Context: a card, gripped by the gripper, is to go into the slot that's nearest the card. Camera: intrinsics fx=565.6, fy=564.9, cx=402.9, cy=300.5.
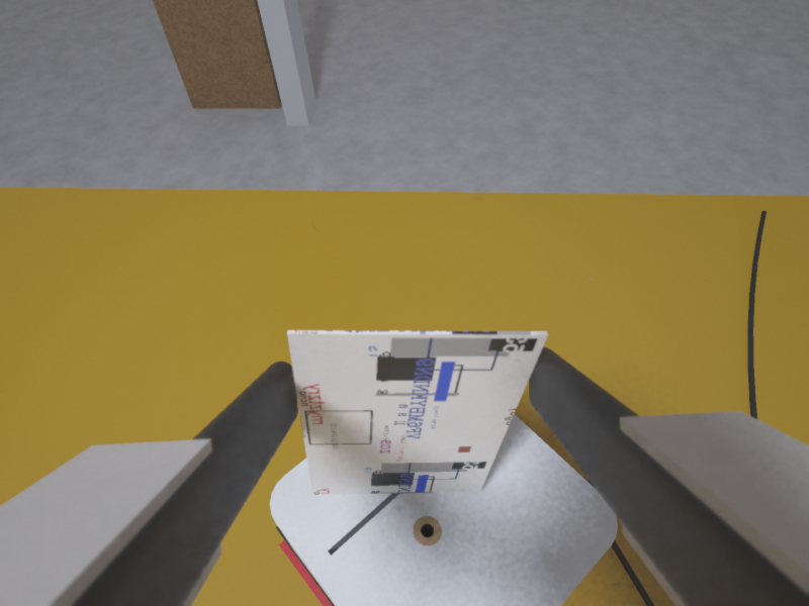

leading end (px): (397,492)
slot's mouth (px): (395,494)
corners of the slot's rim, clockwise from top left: (328,549), (451,440), (454,444), (332,554)
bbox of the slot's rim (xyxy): [328, 440, 454, 554]
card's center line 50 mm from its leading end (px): (407,416)
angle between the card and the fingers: 46°
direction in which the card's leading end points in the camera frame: [-0.06, 0.64, 0.76]
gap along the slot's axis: 5.3 mm
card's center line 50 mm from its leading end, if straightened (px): (397,431)
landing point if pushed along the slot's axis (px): (397,497)
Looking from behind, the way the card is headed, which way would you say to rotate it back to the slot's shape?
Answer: Counterclockwise.
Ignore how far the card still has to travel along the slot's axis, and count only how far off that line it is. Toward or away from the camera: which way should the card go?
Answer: Away from the camera
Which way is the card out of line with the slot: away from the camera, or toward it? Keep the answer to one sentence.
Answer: It is out of line toward the camera.
